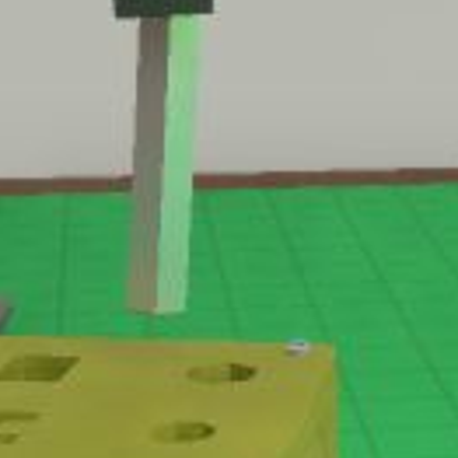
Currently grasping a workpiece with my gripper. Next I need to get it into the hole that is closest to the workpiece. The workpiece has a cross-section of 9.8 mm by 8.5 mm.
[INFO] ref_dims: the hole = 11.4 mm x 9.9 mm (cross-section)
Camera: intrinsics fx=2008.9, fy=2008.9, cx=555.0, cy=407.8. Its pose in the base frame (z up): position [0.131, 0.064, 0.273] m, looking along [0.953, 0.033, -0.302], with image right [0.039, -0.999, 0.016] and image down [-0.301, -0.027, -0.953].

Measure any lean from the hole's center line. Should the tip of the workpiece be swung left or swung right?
It should be swung right.
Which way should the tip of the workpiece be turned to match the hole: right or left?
Right
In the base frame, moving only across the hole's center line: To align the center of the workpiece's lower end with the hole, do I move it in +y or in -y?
-y
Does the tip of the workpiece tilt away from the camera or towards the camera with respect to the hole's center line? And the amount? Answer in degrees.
Away, 1.4°
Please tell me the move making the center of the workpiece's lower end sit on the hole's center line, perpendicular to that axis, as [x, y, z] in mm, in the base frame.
[-0.4, -9.6, 0.0]
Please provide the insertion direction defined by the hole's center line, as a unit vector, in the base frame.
[0.00, 0.00, -1.00]
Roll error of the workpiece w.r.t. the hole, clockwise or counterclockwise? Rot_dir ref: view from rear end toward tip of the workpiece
Counterclockwise
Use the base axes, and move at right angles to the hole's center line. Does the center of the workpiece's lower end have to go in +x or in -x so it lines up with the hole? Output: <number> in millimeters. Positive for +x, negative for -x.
-0.4
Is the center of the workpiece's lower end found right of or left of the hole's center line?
Left
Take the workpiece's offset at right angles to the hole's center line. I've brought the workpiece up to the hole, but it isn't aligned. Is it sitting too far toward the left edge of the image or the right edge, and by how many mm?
The left edge, 9.3 mm
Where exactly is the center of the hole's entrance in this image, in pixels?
(222, 373)
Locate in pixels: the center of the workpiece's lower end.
(155, 307)
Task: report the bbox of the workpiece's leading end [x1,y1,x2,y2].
[129, 299, 182, 315]
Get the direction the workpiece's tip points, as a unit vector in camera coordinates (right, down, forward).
[-0.11, 0.95, 0.31]
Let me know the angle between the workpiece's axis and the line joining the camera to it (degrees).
74.0°
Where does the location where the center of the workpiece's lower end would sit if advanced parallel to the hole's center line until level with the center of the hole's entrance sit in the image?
(158, 370)
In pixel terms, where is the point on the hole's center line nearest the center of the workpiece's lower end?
(219, 309)
